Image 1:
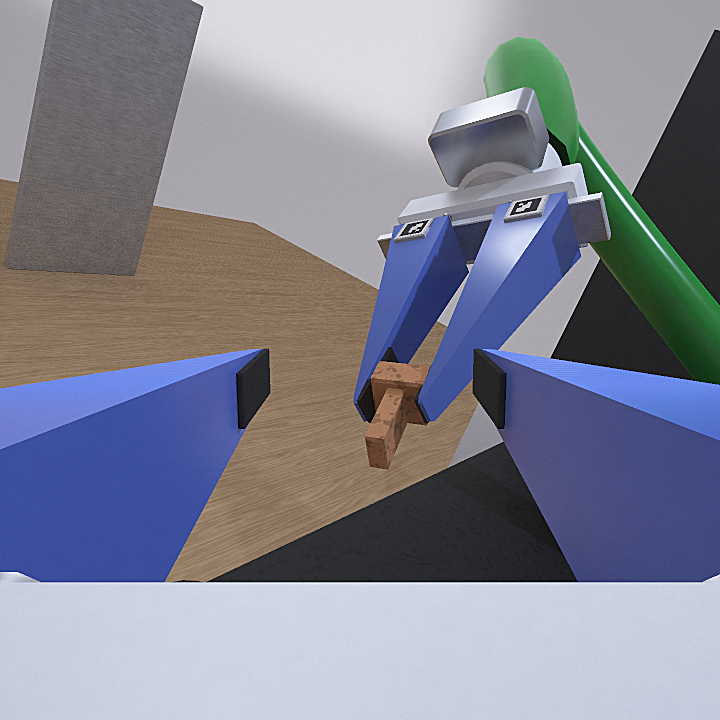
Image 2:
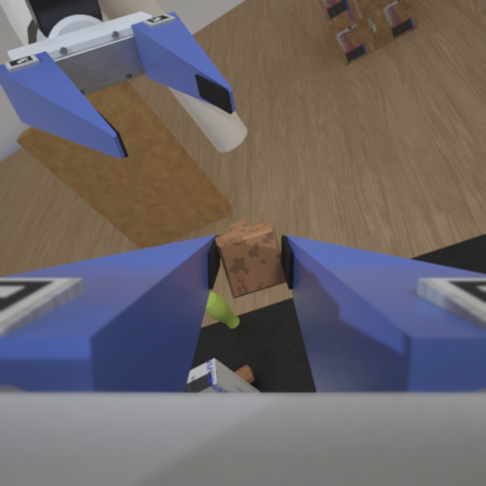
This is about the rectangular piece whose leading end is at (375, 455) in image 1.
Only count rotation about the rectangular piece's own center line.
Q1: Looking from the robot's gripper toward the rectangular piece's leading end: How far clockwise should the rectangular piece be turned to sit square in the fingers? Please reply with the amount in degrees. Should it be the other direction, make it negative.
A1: 15
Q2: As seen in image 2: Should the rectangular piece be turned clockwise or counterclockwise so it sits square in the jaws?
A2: Clockwise
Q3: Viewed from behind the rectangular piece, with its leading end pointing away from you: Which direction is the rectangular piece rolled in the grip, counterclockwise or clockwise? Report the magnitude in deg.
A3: 15° counterclockwise
